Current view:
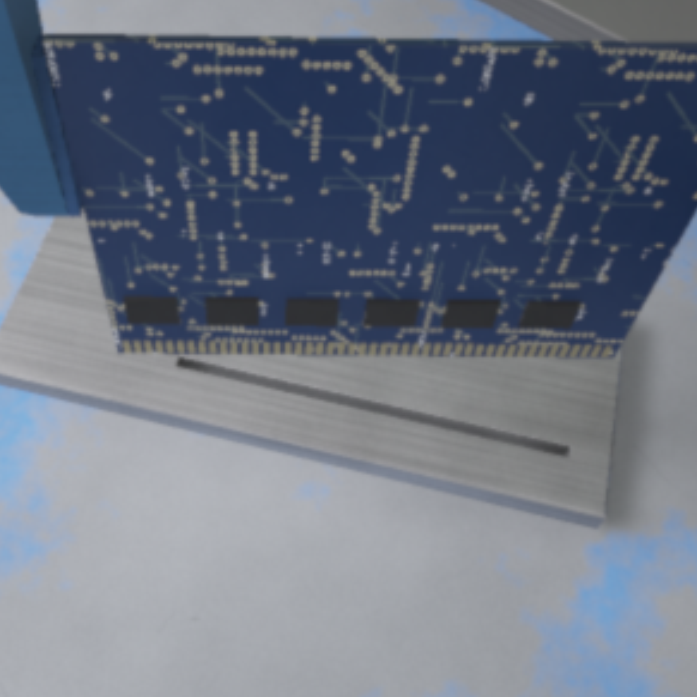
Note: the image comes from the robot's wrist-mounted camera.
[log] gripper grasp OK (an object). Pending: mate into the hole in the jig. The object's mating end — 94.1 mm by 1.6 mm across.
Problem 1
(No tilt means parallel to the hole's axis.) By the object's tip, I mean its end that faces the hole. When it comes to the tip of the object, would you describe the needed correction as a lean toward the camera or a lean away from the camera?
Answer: Away

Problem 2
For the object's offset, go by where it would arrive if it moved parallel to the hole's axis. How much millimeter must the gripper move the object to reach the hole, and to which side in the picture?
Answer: 2 mm to the right

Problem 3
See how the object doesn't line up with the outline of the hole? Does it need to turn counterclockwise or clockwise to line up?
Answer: clockwise

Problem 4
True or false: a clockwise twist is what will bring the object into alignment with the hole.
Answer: True

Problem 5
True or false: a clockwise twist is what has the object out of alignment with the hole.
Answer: False

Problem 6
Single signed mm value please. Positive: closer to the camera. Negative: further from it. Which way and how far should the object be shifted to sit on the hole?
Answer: -12

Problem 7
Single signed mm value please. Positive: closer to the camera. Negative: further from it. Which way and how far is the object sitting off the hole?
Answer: 12
